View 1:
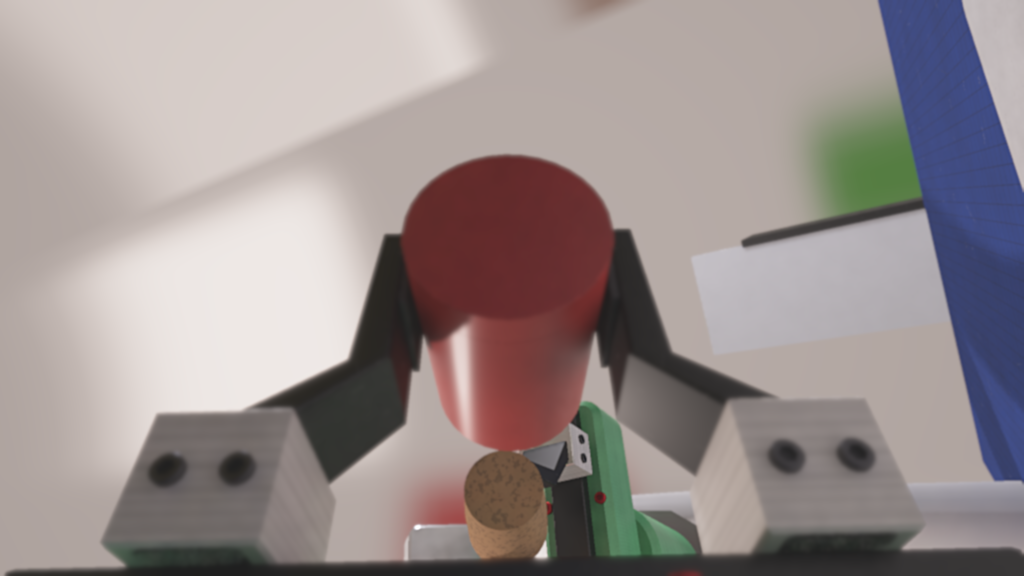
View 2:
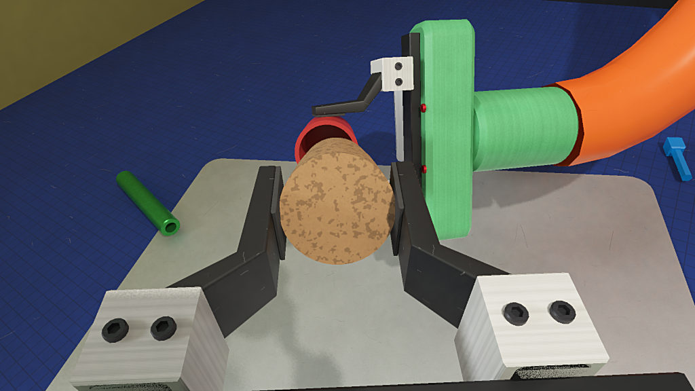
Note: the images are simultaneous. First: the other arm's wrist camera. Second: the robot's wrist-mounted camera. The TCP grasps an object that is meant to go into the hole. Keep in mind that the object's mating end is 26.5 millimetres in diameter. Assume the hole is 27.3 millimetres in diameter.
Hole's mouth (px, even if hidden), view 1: (510, 380)
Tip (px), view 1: (503, 489)
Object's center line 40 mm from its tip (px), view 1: (507, 523)
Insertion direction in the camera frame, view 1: [-0.01, -0.56, -0.83]
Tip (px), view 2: (336, 172)
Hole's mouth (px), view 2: (326, 152)
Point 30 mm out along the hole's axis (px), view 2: (325, 163)
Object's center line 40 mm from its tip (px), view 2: (337, 206)
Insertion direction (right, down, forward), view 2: [-0.02, -0.24, 0.97]
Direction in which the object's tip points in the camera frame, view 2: [-0.03, -0.26, 0.97]
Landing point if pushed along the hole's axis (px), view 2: (336, 146)
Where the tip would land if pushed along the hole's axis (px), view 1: (497, 400)
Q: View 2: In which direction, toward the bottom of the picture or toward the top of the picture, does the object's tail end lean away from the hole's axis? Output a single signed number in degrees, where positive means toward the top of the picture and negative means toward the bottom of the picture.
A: -1
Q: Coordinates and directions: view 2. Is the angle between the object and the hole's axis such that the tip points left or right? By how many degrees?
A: 0 deg
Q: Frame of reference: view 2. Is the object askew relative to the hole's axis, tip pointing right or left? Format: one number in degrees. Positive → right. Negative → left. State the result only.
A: 0
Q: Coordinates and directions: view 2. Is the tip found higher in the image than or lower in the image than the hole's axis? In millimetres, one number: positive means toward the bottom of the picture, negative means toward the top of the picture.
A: -3.1
